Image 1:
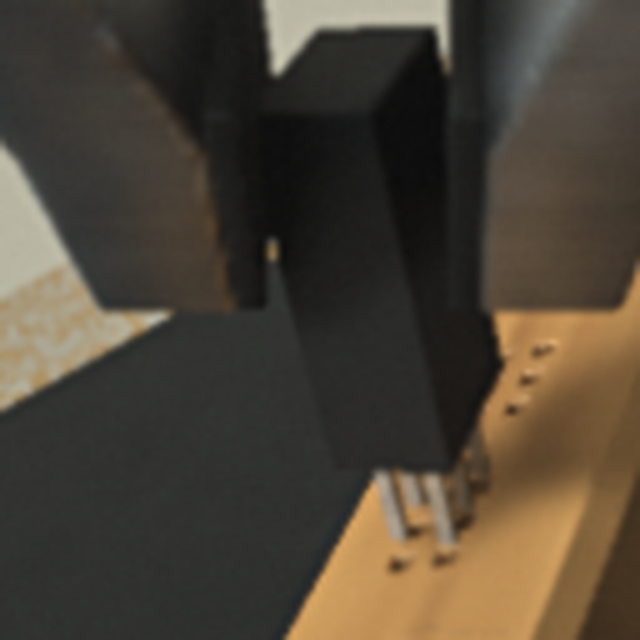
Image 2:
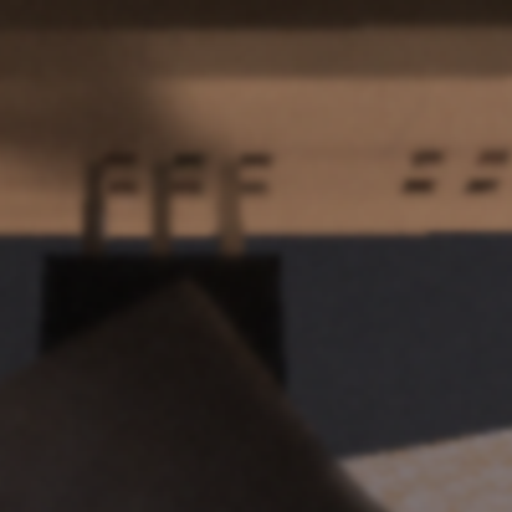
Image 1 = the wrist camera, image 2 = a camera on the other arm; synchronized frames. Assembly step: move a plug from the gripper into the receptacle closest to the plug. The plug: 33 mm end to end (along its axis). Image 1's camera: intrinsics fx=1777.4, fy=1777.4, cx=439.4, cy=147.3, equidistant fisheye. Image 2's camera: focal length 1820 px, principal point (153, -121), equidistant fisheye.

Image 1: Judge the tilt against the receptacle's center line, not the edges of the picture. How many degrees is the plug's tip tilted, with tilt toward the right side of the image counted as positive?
-12°

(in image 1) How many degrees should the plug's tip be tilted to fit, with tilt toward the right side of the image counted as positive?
12°

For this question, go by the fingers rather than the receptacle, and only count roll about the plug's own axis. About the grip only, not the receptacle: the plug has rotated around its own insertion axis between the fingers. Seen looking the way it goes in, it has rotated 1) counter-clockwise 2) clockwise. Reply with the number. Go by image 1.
2

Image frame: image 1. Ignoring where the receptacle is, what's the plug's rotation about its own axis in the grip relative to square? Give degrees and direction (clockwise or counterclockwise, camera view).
19° clockwise

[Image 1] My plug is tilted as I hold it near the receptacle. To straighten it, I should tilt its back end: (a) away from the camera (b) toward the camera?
a

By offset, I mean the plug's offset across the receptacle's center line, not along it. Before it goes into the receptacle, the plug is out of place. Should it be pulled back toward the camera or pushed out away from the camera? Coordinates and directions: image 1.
Pulled back

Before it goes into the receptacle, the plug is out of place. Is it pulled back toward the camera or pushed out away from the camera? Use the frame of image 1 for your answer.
Pushed out

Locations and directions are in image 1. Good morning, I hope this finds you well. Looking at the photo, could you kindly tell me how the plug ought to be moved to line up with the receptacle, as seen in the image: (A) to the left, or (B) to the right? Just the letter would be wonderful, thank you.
A
